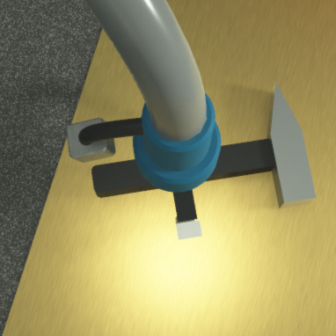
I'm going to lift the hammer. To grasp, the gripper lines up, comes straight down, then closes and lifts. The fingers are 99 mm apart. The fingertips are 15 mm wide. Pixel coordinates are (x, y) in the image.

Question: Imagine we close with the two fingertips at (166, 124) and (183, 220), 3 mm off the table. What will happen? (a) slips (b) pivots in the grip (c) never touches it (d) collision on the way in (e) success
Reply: b
